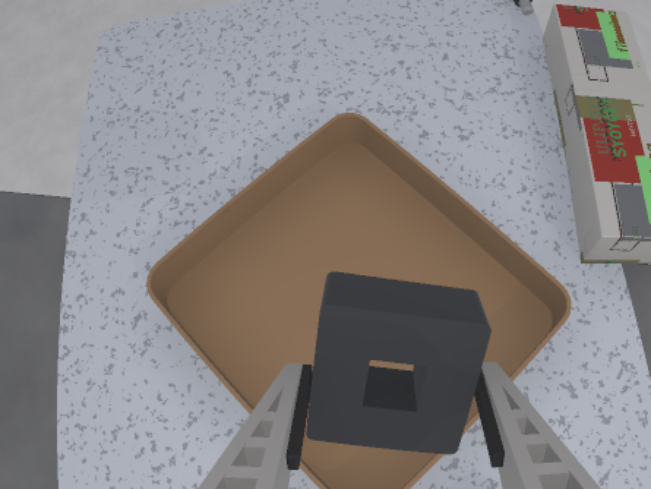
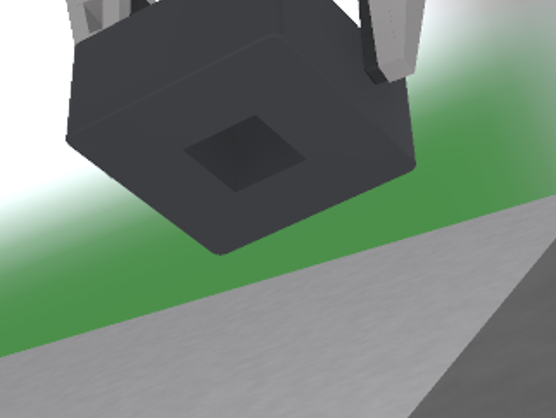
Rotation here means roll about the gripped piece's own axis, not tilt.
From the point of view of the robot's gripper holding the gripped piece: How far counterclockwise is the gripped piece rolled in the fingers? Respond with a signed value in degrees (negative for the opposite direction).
-9
